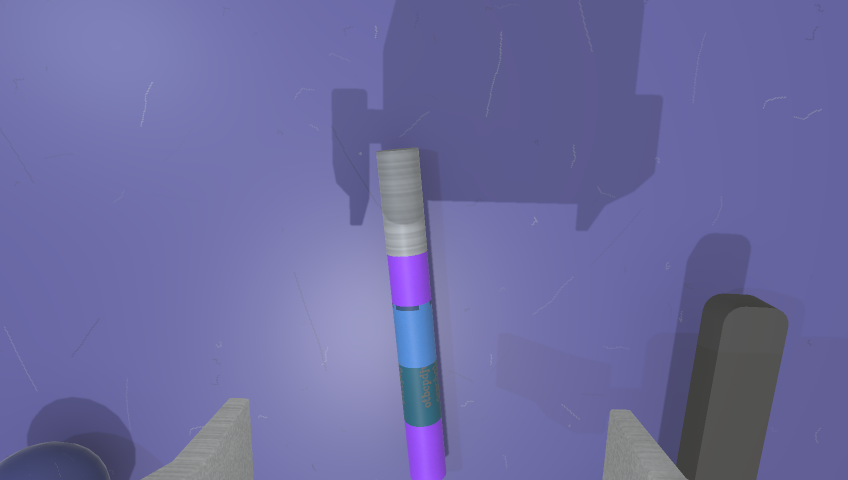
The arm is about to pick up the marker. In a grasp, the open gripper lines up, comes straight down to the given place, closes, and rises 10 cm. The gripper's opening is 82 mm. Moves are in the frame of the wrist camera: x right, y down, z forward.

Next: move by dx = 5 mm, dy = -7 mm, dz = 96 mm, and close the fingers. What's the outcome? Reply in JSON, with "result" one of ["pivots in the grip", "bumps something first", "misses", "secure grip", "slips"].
{"result": "secure grip"}

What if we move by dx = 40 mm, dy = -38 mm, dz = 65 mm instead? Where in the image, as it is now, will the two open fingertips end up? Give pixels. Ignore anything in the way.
(424, 266) and (655, 272)

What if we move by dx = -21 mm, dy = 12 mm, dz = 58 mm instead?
(244, 413) and (484, 420)
